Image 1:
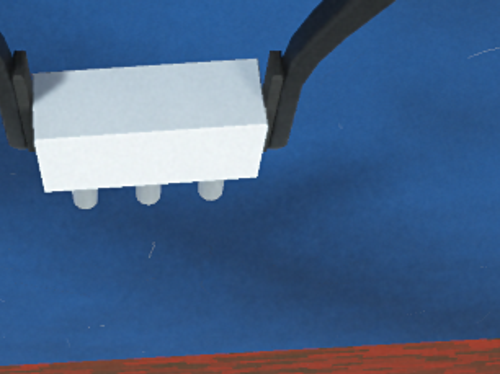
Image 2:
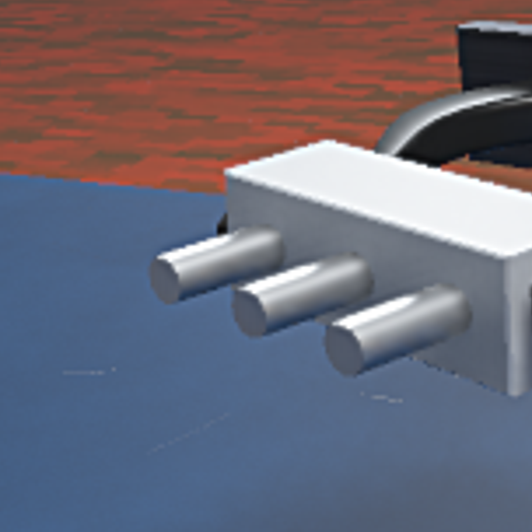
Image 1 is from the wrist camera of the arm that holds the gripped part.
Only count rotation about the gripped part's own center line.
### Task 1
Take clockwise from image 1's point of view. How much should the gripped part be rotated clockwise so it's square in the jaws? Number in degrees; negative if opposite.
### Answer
+5
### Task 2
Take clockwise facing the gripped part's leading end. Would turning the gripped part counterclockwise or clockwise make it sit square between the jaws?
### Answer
Counterclockwise
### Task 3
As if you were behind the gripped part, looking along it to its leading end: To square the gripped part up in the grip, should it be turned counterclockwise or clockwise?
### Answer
Clockwise
